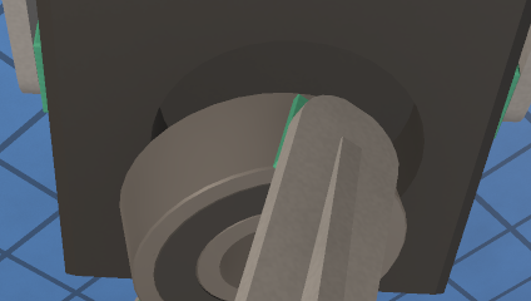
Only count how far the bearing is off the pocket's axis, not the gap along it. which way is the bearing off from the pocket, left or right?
left
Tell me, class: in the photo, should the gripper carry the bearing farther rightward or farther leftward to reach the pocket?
It should carry it farther rightward.
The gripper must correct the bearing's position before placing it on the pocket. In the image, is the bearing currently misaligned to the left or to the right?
To the left
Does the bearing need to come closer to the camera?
Yes.
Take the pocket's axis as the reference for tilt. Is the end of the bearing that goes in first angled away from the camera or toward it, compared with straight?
toward
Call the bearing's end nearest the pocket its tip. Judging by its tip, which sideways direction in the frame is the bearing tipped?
Left
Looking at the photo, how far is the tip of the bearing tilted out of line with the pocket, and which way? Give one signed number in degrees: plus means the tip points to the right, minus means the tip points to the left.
-13°
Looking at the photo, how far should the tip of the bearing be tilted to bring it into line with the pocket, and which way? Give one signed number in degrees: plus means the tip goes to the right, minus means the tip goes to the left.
13°
